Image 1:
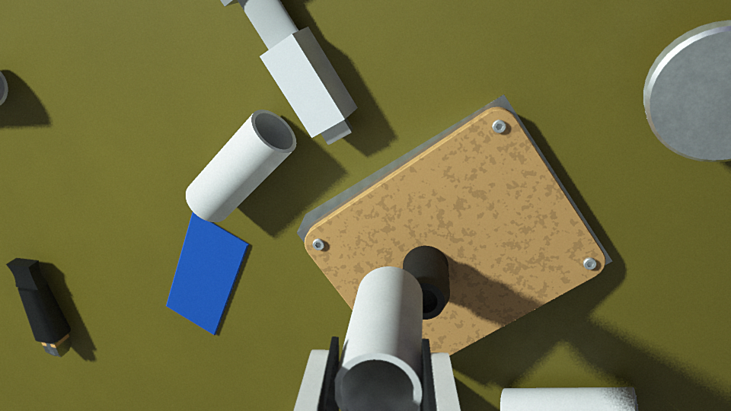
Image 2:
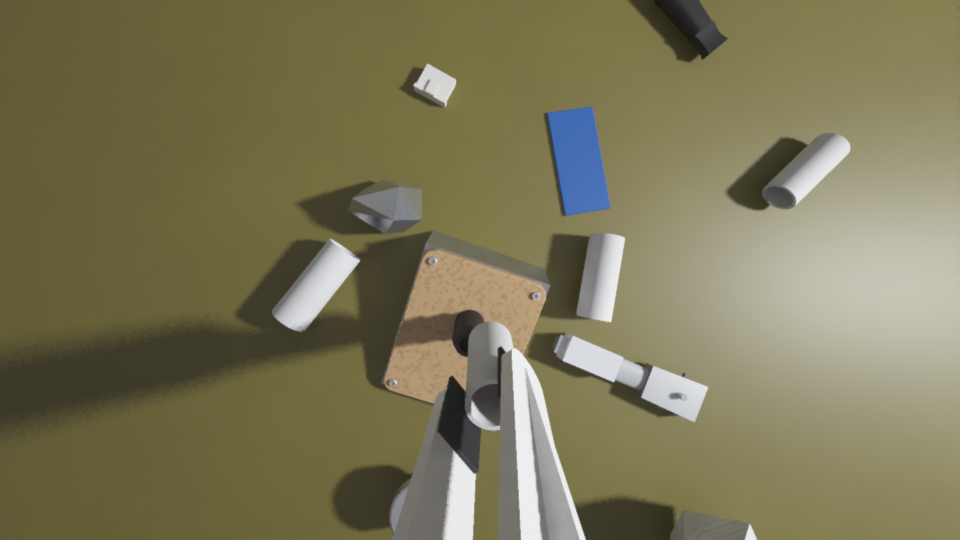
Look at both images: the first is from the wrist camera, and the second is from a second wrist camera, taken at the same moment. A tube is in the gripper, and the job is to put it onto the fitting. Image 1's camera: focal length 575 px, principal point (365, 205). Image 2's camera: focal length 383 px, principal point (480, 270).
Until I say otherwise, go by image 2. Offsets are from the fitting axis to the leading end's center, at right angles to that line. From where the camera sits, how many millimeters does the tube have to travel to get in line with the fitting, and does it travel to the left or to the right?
10 mm, to the left
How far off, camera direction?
3 mm too close to the camera.
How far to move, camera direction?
3 mm away from the camera.
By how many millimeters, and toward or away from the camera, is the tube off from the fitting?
3 mm toward the camera.
